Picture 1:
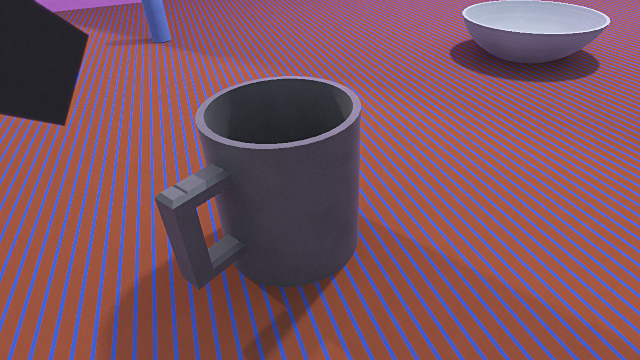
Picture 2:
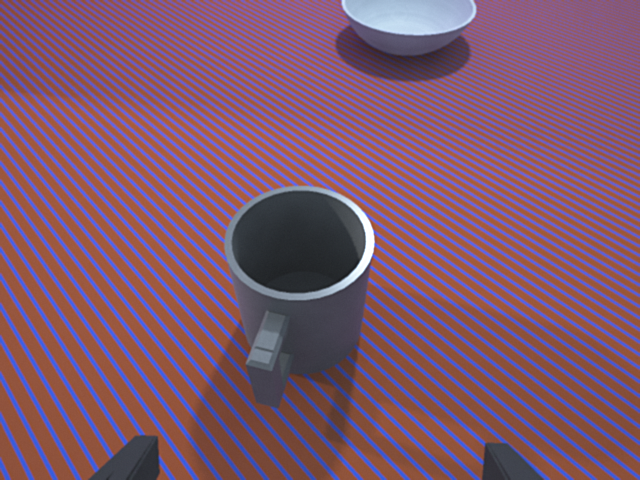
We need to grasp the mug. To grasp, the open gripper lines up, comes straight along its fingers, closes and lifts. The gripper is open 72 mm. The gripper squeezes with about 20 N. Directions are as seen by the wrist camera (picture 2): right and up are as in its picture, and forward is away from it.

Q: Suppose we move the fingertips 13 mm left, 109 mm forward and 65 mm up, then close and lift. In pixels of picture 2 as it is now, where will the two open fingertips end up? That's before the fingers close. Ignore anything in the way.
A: (214, 202) and (371, 204)

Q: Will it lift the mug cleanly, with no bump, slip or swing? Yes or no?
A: No
